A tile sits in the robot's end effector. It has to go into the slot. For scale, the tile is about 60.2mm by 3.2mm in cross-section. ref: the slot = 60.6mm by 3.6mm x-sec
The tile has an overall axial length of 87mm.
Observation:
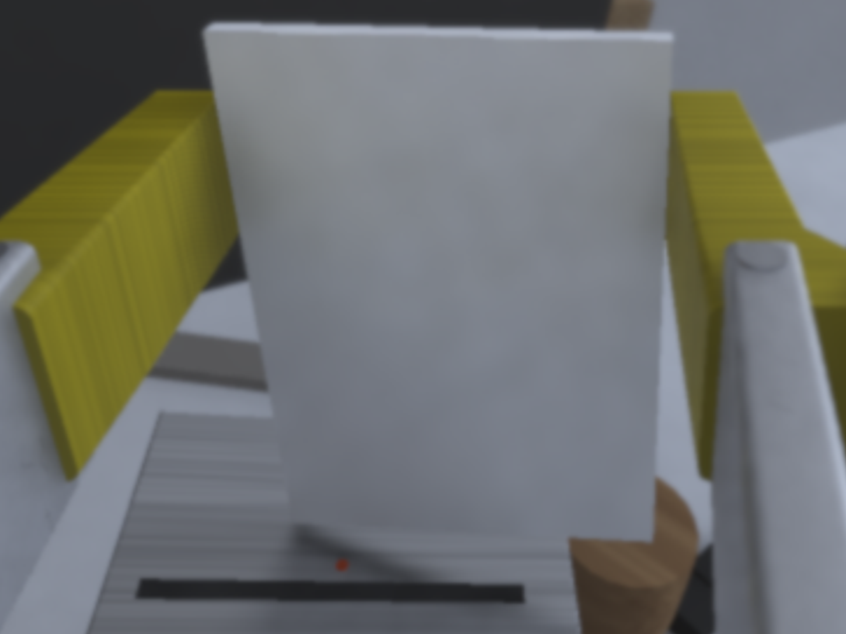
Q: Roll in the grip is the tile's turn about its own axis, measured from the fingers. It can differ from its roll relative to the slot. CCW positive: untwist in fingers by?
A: +4°

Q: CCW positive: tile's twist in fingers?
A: -4°

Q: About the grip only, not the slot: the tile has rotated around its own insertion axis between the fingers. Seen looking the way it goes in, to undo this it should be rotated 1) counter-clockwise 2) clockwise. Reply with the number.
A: 1

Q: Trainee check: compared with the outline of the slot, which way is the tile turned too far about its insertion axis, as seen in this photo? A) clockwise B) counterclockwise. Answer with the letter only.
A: A

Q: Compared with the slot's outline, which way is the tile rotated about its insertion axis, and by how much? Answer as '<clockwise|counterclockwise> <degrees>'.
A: clockwise 12

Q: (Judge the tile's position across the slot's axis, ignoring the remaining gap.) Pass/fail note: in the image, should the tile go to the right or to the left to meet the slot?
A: To the left

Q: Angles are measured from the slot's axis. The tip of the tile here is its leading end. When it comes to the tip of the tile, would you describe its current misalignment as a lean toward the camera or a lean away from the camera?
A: Toward

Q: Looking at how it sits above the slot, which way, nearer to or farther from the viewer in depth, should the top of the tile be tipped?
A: Toward the viewer

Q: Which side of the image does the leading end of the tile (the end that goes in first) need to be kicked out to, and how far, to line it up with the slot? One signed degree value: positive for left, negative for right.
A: 13°

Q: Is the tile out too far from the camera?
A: Yes
